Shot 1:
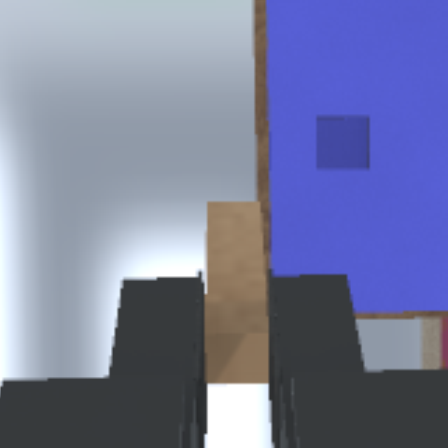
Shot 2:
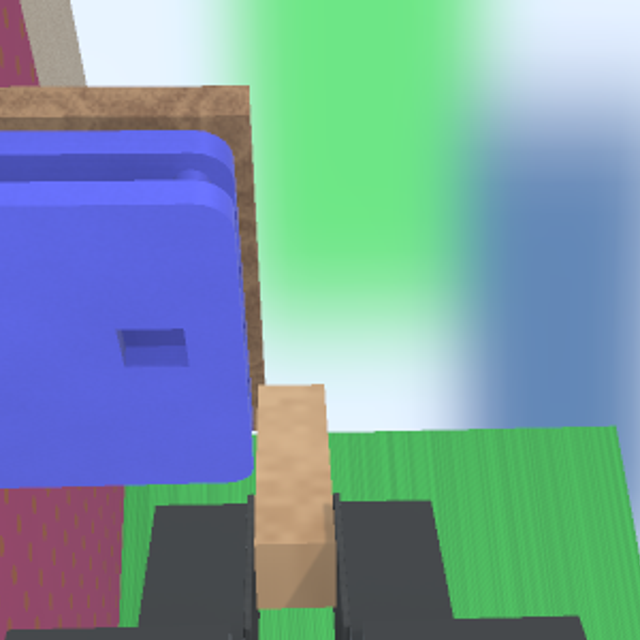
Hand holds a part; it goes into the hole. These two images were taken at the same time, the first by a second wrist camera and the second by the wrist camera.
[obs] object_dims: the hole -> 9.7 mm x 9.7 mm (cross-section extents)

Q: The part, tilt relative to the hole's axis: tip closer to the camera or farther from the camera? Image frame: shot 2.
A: farther

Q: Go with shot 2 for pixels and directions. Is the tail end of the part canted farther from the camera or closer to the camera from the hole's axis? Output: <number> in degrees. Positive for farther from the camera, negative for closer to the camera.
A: -30

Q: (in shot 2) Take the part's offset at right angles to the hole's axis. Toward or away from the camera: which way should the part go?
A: Away from the camera

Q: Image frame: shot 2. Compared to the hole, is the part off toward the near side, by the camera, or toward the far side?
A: Toward the near side, 15.9 mm.

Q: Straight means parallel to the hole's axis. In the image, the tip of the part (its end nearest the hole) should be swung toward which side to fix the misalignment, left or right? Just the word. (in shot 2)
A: left

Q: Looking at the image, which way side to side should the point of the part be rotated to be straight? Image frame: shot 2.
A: Left
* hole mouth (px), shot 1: (342, 142)
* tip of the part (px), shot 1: (234, 224)
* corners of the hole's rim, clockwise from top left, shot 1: (316, 116), (368, 115), (369, 169), (316, 170)
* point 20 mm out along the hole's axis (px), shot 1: (355, 131)
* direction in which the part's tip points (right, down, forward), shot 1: [-0.06, -0.59, 0.81]
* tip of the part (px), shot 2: (292, 414)
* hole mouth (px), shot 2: (153, 348)
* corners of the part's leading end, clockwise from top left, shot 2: (258, 385), (324, 384), (324, 442), (260, 443)
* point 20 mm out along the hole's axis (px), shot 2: (151, 468)
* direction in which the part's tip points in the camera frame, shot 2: [-0.06, -0.59, 0.81]
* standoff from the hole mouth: 0.0206 m
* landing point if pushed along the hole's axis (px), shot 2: (287, 284)
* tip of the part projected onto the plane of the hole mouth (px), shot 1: (235, 225)

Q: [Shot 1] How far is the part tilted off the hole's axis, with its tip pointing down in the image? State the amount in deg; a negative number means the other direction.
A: -30

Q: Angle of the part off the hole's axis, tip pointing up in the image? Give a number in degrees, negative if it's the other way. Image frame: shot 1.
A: 30
